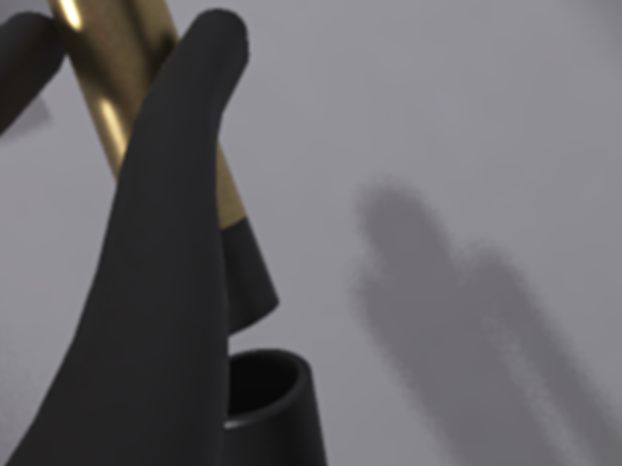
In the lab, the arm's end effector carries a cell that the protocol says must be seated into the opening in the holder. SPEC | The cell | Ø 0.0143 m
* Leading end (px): (230, 326)
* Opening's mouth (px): (245, 383)
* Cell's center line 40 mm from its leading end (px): (123, 44)
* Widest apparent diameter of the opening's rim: 112 px
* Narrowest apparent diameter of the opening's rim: 56 px
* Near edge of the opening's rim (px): (250, 412)
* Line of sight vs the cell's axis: 79 deg

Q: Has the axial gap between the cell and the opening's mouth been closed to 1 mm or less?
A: No
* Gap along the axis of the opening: 9.7 mm
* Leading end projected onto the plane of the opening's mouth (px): (242, 391)
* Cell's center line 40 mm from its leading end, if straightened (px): (177, 38)

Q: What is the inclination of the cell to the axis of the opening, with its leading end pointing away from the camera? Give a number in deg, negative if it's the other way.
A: -17

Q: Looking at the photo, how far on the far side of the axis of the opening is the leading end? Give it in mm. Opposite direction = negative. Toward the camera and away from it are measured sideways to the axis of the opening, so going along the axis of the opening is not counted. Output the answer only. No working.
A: -1.8

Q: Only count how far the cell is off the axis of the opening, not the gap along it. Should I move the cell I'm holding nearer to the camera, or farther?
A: I should move it farther.
